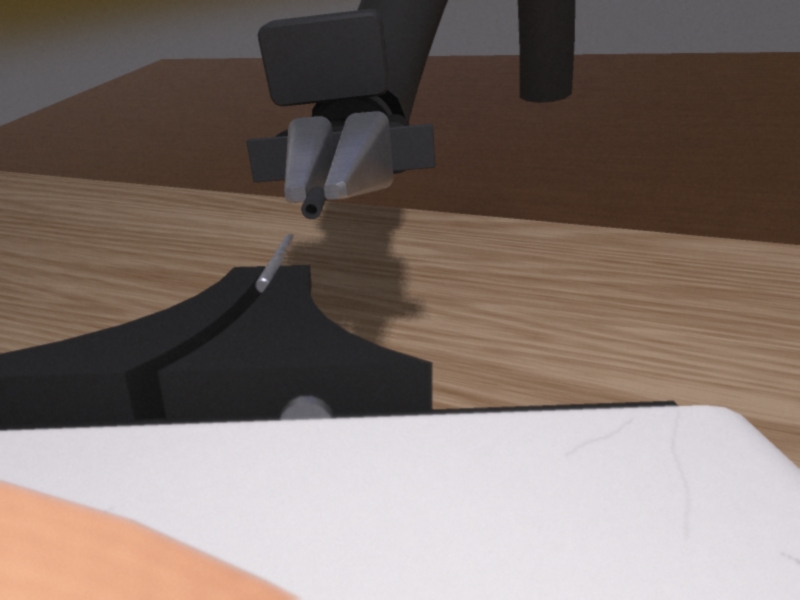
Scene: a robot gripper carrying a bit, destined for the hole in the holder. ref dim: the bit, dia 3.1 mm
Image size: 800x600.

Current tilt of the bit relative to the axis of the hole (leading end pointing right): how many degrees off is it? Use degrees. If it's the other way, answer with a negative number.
-1.1
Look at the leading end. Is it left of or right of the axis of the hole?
Left
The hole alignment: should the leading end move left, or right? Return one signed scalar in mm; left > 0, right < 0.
-5
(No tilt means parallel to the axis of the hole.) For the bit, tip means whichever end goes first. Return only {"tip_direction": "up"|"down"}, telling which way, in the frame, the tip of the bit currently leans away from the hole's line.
{"tip_direction": "down"}
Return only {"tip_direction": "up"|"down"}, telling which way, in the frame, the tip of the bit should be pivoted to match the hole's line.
{"tip_direction": "up"}
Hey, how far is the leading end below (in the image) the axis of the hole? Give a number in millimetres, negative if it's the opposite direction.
5
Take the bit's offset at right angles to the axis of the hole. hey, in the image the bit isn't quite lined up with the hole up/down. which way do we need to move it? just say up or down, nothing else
up
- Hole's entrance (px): (311, 209)
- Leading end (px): (290, 238)
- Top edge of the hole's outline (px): (310, 203)
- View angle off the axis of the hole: 13.5 degrees
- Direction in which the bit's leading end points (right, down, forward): [-0.07, -0.30, 0.95]
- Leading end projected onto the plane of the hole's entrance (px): (295, 227)
